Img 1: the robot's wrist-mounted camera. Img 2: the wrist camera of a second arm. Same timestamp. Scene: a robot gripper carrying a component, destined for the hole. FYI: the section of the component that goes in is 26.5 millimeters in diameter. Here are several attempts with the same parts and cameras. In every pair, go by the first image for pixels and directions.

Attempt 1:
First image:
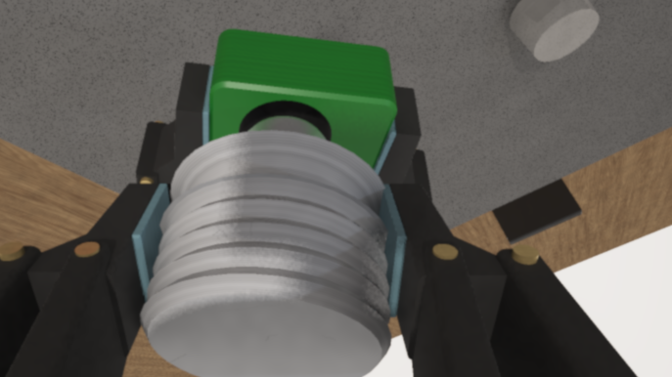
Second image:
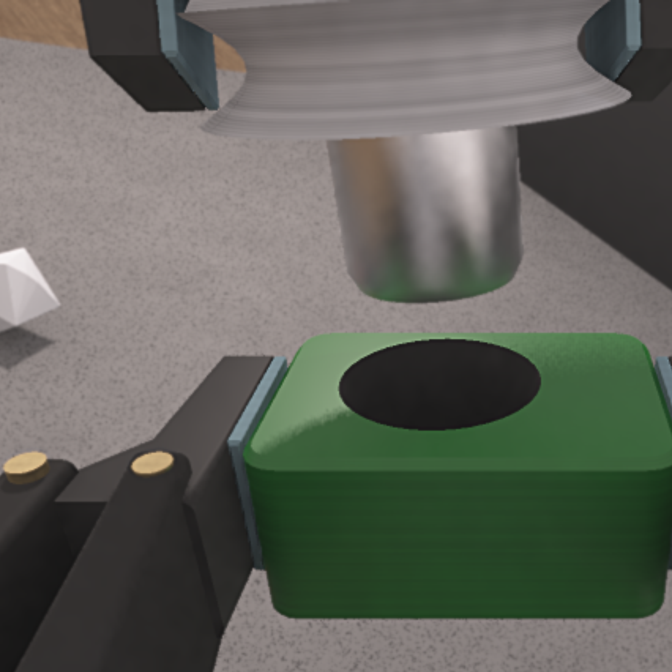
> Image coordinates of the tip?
(285, 146)
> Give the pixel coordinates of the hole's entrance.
(285, 135)
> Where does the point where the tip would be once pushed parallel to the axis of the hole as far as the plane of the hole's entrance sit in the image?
(286, 115)

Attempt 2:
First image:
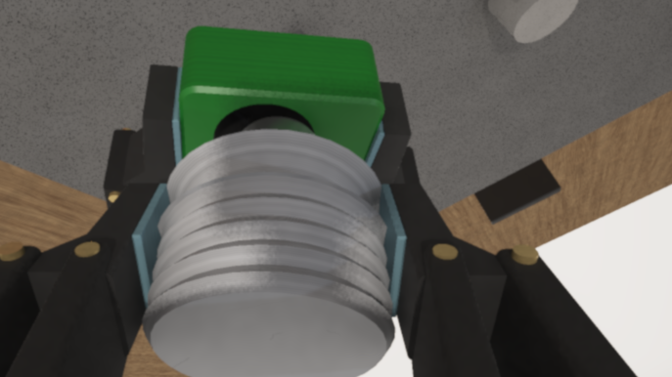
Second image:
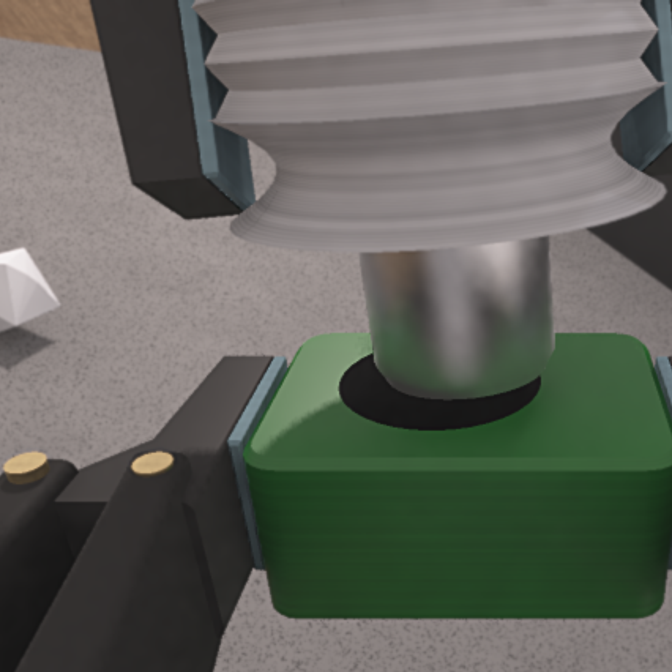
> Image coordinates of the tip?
(277, 147)
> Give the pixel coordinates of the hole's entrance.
(264, 140)
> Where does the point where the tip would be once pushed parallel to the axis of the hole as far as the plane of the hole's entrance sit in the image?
(277, 142)

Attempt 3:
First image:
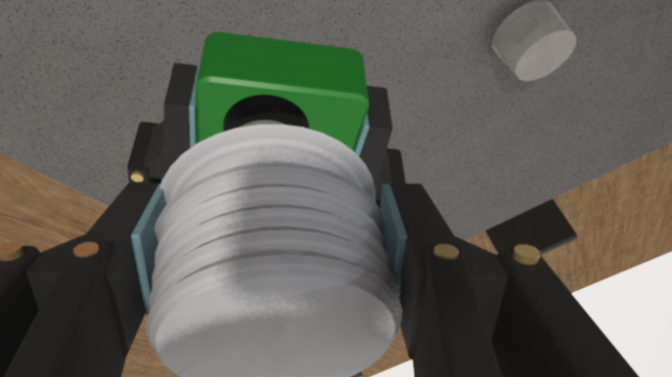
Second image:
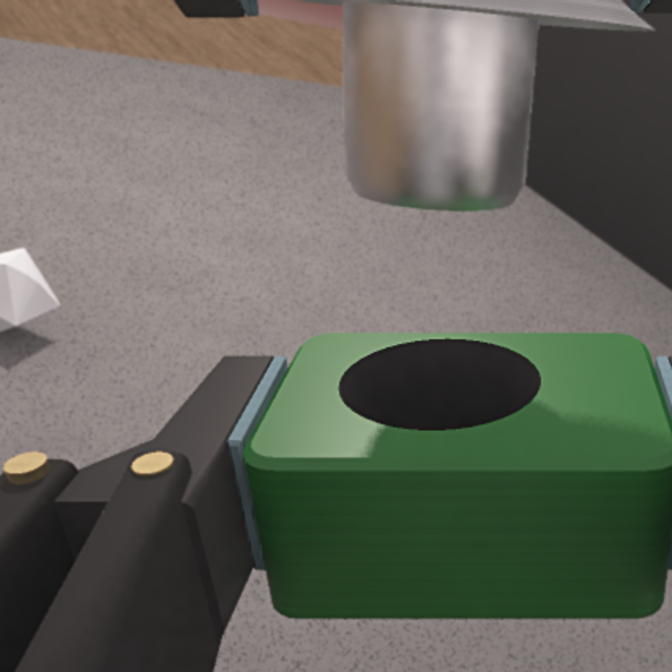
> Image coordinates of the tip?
(264, 152)
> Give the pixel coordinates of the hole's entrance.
(266, 129)
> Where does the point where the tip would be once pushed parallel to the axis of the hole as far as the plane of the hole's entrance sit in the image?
(267, 99)
